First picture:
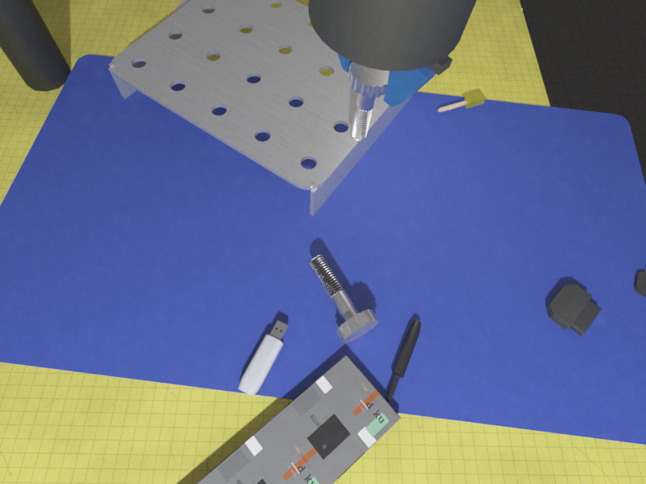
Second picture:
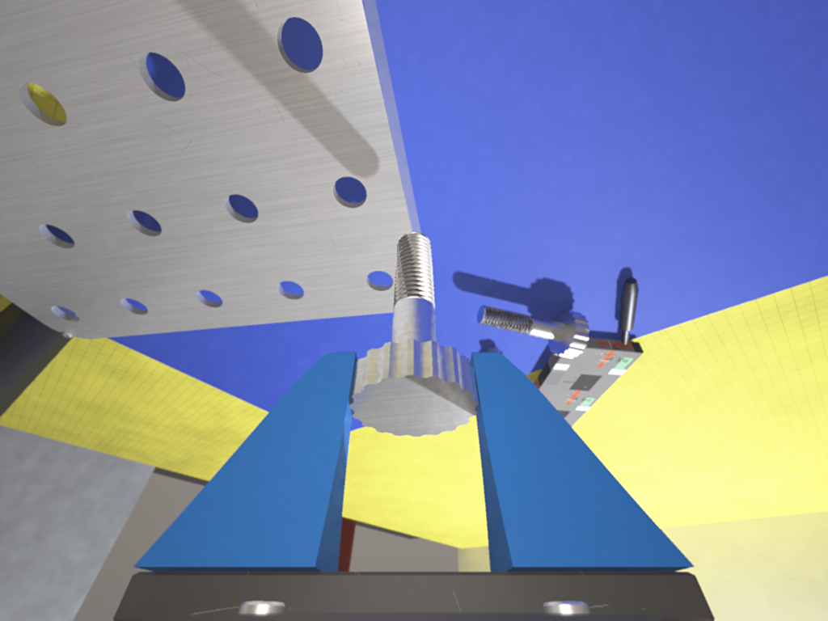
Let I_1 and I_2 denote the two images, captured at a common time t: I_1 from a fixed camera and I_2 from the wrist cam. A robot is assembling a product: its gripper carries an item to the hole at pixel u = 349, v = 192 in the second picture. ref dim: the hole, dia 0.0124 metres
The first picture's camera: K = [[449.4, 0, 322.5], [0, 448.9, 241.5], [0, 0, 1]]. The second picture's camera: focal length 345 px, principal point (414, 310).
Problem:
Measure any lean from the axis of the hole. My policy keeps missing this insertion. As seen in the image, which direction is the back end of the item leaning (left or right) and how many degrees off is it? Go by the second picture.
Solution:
Right, 3 degrees
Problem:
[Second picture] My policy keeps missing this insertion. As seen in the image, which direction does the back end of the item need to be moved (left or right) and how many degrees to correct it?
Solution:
Left, 3 degrees
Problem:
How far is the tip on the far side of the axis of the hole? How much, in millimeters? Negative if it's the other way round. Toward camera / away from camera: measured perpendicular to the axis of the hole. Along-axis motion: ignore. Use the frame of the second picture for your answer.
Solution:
3
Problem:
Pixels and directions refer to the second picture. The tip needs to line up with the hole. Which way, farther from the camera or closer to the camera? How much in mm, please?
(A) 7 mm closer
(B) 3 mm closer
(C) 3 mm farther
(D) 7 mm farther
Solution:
B
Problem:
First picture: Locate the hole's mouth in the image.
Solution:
(340, 126)
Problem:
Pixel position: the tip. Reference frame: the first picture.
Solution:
(358, 134)
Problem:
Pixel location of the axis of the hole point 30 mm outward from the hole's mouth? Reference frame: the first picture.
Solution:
(343, 98)
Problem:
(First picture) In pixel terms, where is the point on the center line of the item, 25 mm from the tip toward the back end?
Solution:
(363, 111)
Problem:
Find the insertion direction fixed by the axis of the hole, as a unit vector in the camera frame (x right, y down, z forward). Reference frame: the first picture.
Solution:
[-0.04, 0.46, 0.89]
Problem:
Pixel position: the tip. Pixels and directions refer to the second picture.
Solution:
(414, 245)
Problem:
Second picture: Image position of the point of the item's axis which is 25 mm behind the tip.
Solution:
(414, 295)
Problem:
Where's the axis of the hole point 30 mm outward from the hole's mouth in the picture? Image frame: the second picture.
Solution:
(332, 241)
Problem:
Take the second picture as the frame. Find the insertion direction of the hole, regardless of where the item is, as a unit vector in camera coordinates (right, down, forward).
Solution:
[0.05, -0.73, 0.68]
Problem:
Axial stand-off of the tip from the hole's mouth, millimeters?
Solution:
18 mm
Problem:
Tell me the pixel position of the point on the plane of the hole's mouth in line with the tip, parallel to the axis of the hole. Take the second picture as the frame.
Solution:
(416, 216)
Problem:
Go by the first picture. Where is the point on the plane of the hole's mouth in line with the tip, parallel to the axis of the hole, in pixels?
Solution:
(355, 150)
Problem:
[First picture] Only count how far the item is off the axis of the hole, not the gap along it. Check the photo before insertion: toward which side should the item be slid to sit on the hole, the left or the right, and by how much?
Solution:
The left, 14 mm
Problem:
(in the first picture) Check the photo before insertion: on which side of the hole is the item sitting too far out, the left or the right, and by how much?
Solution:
The right, 14 mm
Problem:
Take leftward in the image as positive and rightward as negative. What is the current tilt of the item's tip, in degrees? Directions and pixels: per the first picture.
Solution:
2°
